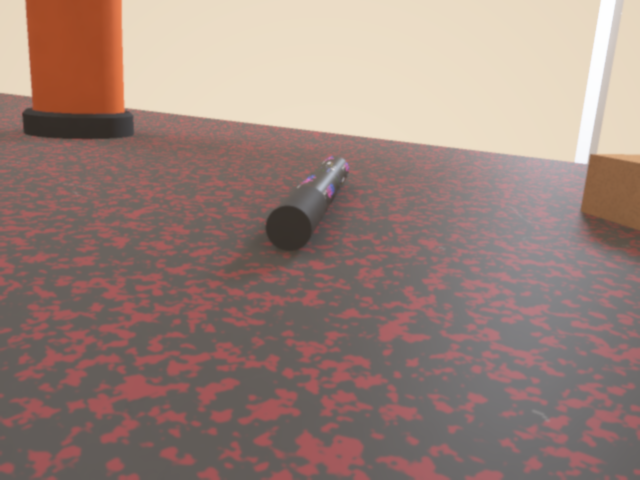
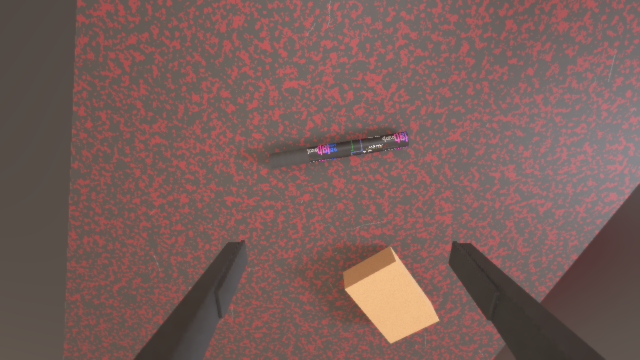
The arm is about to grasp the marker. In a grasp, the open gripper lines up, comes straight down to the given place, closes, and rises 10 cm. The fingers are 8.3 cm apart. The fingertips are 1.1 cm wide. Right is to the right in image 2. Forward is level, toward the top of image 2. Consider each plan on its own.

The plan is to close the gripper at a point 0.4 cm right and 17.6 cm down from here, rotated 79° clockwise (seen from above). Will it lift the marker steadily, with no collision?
Yes

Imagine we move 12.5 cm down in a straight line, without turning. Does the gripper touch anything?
No.

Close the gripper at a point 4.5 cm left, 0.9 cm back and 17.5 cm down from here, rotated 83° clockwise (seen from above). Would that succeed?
Yes

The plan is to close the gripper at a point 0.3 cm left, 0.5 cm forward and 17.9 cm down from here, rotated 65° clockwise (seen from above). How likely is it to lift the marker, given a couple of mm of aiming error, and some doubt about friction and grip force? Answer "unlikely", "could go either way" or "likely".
likely

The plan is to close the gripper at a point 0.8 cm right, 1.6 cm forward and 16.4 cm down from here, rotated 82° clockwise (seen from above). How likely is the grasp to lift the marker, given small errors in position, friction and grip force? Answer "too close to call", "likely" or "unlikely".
unlikely

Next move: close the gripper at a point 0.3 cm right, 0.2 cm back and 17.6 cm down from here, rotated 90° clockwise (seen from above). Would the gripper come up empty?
No

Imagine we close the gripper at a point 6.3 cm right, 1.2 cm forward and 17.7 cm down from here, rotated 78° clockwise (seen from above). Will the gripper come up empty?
No

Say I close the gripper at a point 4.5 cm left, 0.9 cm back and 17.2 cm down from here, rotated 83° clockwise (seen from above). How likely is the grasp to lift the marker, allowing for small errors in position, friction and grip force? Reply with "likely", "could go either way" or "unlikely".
could go either way

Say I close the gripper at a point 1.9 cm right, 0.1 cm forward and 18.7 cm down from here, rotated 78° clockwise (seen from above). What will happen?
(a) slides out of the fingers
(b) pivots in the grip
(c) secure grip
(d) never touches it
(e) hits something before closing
e

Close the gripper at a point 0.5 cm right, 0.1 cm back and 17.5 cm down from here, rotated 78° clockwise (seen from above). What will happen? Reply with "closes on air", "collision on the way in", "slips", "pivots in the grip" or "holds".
holds
